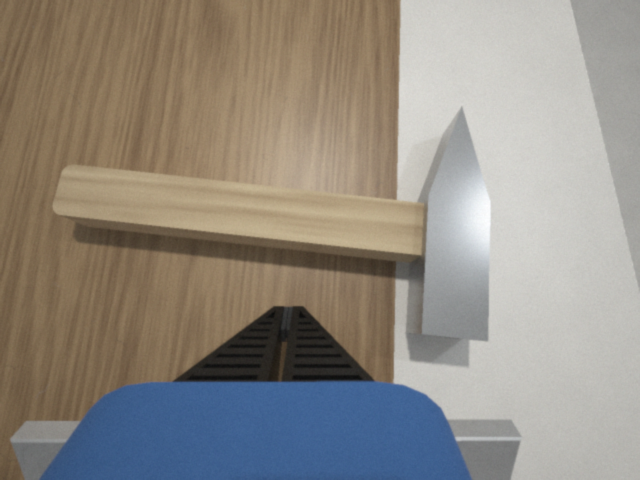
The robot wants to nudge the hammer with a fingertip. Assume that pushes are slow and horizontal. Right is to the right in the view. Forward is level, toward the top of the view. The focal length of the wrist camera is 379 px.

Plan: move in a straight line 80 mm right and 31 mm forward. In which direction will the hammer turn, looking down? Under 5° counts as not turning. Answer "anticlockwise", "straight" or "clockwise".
anticlockwise

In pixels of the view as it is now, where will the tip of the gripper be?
(480, 237)

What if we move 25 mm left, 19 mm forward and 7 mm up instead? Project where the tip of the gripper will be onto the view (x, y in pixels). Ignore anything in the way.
(224, 261)
